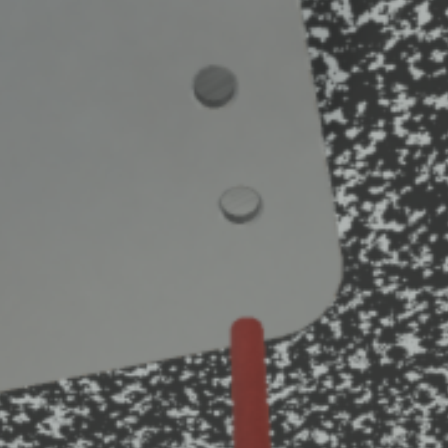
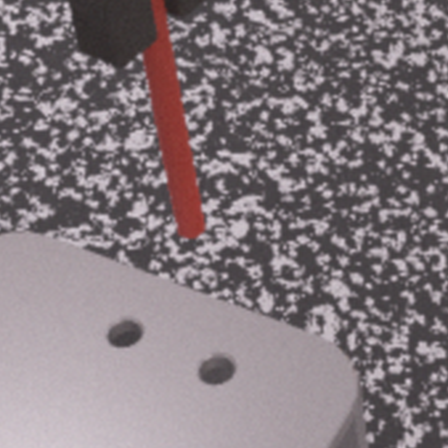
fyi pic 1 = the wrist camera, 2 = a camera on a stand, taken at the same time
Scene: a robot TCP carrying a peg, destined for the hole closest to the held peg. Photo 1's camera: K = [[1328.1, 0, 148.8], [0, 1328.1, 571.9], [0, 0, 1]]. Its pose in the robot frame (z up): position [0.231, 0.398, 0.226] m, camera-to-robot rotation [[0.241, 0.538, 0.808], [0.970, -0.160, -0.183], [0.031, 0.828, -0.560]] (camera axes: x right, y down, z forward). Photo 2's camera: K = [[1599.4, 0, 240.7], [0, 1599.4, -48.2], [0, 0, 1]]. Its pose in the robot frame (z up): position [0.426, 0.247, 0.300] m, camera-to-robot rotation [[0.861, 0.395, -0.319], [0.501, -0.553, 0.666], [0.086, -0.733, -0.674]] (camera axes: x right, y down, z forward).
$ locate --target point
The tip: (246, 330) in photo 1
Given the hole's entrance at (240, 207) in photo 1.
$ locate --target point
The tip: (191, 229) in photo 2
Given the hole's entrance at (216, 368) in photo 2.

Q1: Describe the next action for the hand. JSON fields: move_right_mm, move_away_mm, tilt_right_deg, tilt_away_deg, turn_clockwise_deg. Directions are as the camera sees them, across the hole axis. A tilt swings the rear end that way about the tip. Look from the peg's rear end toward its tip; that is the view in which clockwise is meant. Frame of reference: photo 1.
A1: {"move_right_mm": 0.0, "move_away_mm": -0.5, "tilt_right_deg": 0, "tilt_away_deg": 0, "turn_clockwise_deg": 0}
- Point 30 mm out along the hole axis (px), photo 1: (245, 314)
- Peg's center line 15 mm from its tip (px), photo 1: (249, 396)
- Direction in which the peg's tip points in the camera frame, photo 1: [0.03, -0.68, 0.73]
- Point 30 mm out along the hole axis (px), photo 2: (191, 241)
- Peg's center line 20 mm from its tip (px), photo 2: (172, 133)
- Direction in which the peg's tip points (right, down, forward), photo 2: [0.12, 0.80, 0.58]
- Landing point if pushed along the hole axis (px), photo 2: (218, 369)
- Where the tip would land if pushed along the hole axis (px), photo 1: (240, 210)
